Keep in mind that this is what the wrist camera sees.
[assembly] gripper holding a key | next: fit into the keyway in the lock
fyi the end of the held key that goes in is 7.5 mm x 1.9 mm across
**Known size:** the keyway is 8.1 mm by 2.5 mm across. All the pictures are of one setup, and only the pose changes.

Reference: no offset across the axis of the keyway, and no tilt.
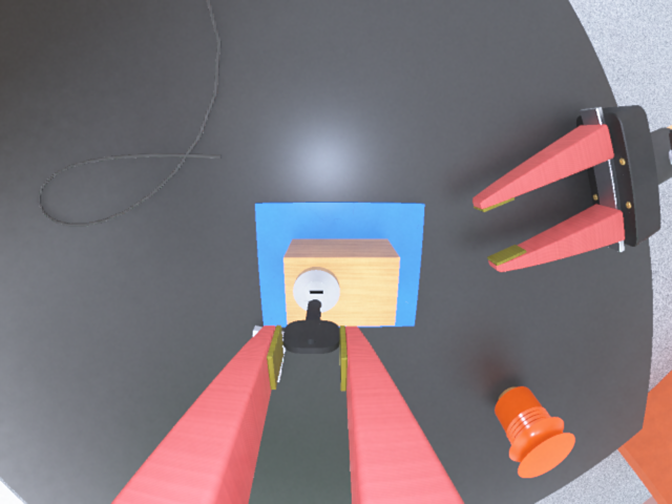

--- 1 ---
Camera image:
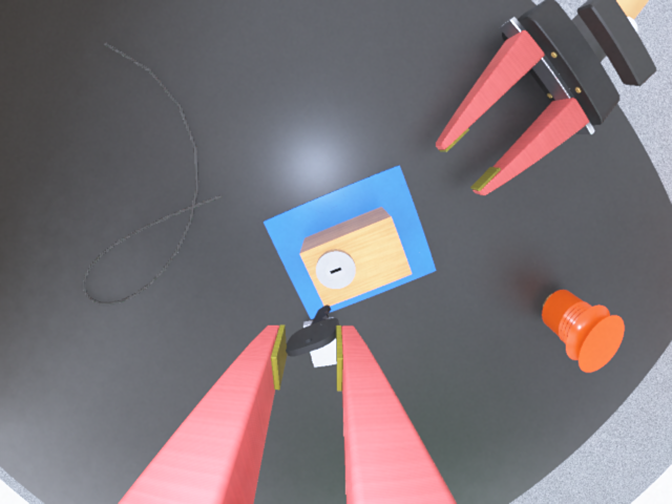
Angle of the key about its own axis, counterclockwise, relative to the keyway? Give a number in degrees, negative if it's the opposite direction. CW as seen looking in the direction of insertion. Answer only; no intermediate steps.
1.8

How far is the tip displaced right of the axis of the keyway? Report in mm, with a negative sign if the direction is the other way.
-6.0

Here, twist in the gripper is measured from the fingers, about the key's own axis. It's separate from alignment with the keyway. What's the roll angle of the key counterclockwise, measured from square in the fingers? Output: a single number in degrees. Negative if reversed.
24.2

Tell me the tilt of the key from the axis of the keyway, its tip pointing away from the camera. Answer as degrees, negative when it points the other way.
5.1

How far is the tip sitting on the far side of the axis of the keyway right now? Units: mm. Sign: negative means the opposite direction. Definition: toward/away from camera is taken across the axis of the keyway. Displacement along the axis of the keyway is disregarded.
3.2

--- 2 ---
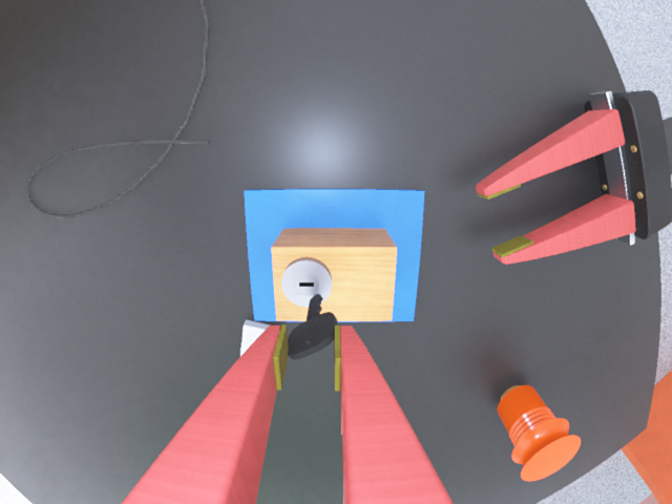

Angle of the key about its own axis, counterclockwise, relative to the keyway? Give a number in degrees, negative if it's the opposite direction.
30.1

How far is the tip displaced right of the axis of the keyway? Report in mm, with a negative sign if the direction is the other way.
6.5

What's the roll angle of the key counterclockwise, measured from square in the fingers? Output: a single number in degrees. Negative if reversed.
30.1

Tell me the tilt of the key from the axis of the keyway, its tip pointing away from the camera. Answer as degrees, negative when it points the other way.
-3.1

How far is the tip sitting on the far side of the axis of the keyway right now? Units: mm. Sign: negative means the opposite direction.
5.4

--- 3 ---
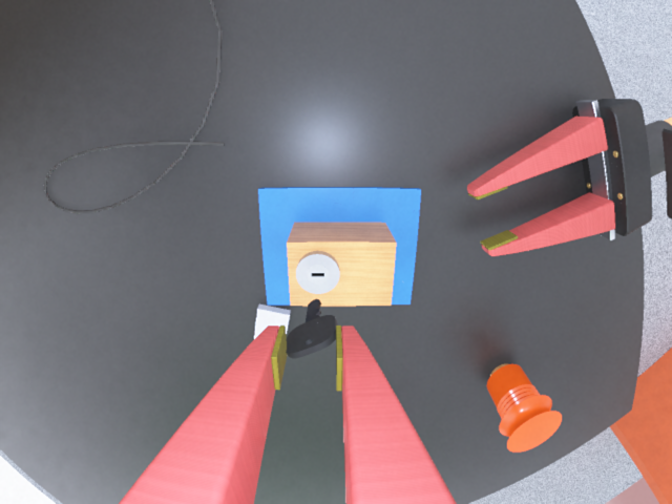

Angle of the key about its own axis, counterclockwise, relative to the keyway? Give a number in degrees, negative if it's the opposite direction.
24.5

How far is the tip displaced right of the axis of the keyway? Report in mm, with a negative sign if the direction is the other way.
-0.1

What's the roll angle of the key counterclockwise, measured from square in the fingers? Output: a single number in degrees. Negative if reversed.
24.5

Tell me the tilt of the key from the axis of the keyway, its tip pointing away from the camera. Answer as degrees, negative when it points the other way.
5.0

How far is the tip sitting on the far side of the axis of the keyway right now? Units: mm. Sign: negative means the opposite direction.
2.6

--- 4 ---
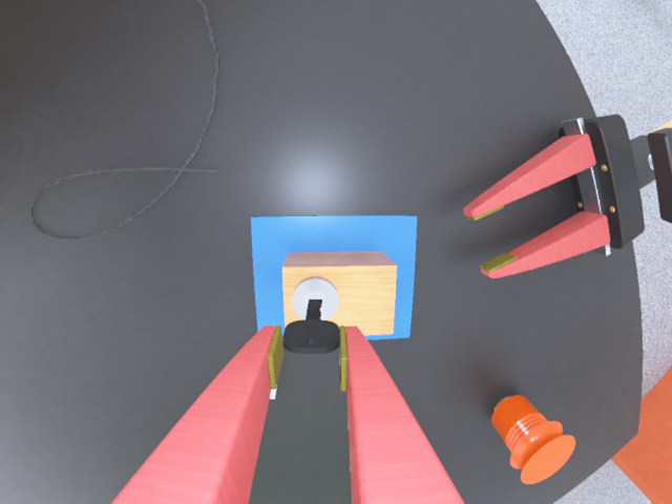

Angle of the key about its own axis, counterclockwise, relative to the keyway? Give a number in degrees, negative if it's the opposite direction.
0.0

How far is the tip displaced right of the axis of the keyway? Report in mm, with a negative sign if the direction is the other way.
0.0

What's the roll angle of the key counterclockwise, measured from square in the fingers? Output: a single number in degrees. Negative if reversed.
0.0

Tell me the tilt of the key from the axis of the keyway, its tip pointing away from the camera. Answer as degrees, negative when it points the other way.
-4.9

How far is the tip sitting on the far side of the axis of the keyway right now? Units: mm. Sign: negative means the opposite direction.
-4.3

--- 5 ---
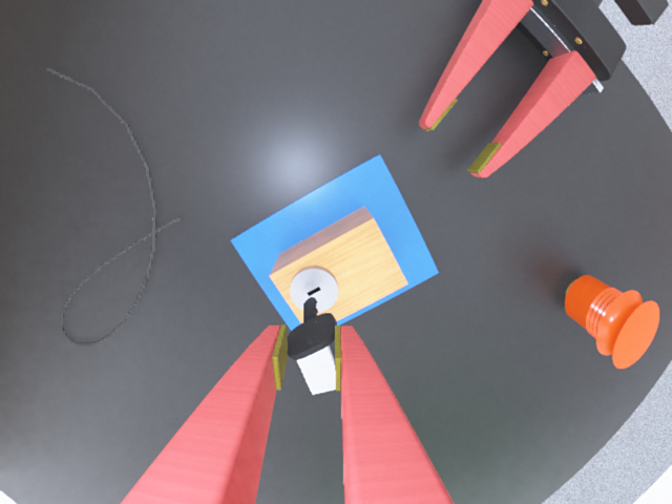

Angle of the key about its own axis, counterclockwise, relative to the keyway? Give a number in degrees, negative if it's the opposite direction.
-0.9

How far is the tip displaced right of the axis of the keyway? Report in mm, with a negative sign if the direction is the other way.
-1.4

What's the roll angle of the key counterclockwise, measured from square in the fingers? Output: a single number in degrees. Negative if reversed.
28.5

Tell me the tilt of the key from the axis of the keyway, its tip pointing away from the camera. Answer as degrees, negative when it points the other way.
-0.8

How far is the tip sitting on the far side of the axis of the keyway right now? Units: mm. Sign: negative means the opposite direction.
1.5

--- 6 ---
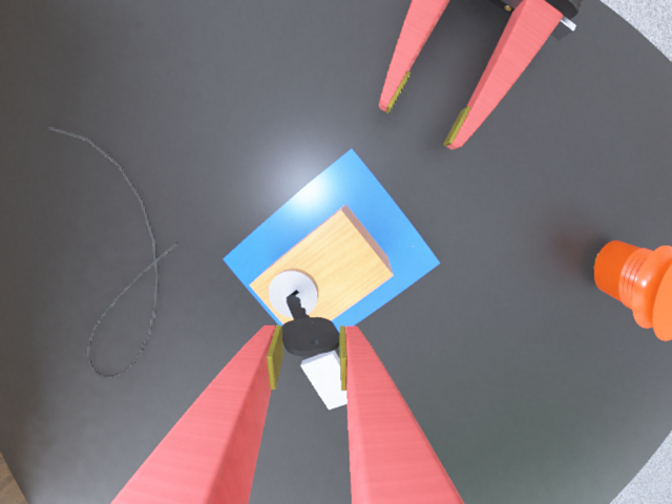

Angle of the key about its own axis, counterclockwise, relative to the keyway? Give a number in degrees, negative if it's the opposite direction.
-39.5

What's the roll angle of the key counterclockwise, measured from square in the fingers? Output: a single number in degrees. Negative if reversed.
-1.2

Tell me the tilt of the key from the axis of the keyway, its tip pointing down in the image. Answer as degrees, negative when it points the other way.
-8.0

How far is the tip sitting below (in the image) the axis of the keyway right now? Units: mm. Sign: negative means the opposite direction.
0.1

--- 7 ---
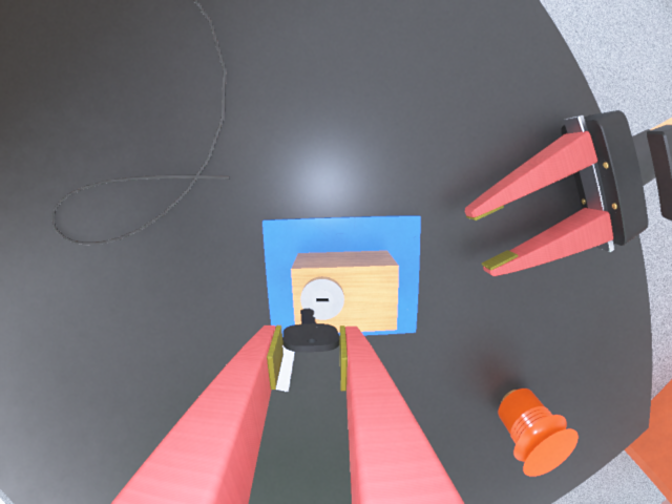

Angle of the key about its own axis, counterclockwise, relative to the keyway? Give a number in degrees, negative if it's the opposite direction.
-1.8

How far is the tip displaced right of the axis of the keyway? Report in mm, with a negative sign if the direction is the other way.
-8.2

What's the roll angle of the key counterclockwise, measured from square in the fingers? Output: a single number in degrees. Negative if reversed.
0.2

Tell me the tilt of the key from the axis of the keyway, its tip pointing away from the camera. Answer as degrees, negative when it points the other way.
4.2

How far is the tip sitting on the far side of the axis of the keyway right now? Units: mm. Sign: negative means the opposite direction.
-2.7
